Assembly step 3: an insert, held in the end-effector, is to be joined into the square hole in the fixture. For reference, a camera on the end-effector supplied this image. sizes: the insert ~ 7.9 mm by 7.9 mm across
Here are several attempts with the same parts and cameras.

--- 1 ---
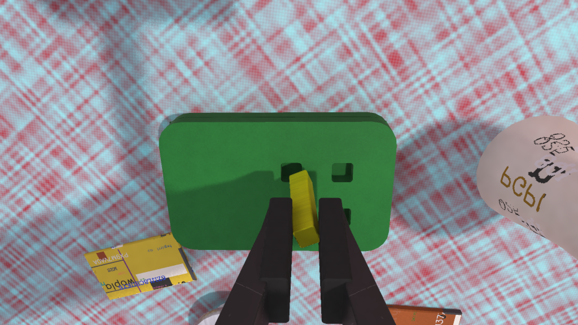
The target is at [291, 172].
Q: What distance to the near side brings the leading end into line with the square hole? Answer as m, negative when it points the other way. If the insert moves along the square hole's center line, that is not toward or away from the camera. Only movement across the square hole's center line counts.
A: 0.002
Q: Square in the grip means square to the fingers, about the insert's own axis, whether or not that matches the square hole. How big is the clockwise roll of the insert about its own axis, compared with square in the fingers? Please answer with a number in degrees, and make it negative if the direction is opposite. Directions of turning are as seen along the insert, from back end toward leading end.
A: -22
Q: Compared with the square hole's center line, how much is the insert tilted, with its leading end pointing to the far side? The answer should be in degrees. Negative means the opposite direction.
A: -7

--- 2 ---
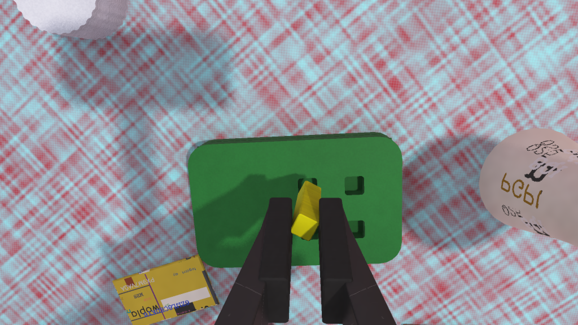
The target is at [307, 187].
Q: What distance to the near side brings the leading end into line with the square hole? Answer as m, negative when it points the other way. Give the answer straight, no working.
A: -0.003
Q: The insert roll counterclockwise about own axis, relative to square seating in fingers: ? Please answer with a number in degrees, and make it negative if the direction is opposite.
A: -27
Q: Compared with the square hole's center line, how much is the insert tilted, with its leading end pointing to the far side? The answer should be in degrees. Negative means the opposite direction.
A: -3

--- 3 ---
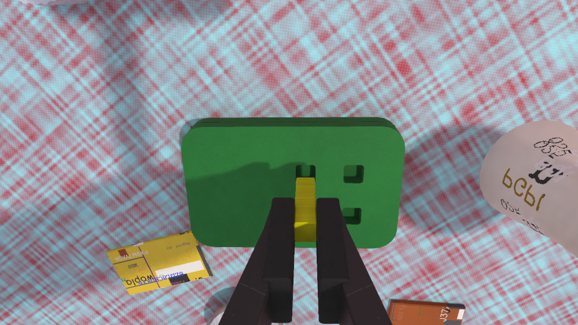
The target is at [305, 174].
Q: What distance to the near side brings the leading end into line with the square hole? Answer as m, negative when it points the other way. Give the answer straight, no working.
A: 0.000
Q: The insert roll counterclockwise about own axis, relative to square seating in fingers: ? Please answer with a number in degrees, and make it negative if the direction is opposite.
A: 0
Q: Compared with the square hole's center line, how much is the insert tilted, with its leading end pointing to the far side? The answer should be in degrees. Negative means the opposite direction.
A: 0

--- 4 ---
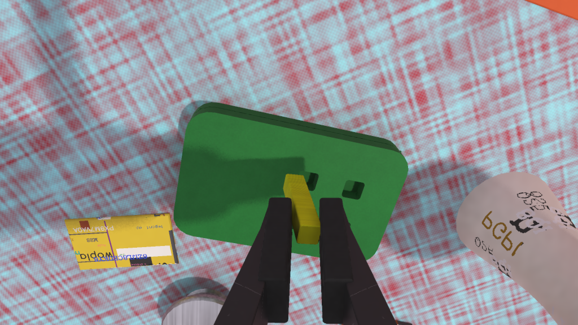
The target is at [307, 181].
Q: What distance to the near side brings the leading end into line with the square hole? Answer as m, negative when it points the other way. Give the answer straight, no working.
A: -0.005
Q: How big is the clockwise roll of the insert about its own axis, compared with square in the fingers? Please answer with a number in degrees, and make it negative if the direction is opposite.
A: 11
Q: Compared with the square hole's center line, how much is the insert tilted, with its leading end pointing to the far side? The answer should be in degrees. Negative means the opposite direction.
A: -3

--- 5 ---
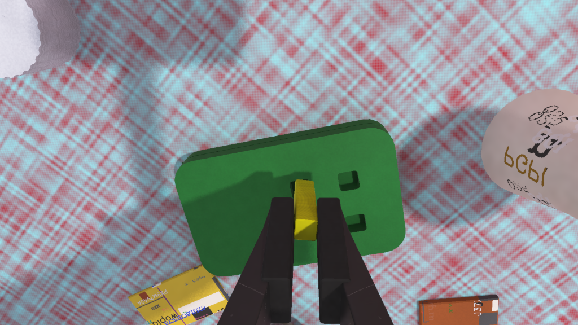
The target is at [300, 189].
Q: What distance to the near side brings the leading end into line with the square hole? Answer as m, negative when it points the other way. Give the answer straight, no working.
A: -0.004
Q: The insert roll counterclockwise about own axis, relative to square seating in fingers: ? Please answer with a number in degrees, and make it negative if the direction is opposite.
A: -5
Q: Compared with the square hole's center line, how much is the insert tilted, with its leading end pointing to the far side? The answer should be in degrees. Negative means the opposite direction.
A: 2

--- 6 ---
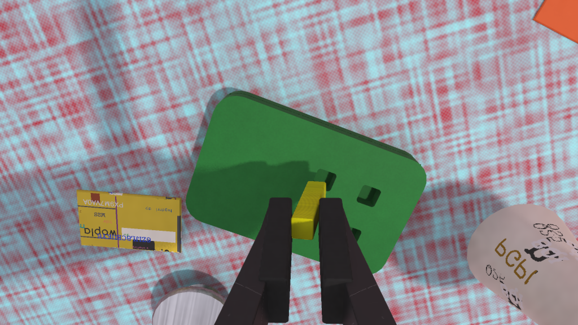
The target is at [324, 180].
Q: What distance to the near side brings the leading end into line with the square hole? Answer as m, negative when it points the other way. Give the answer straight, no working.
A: 0.000
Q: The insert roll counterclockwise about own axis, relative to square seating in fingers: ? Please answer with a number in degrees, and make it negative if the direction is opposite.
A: 0
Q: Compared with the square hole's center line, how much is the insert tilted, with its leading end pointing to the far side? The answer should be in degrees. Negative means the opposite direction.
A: 3
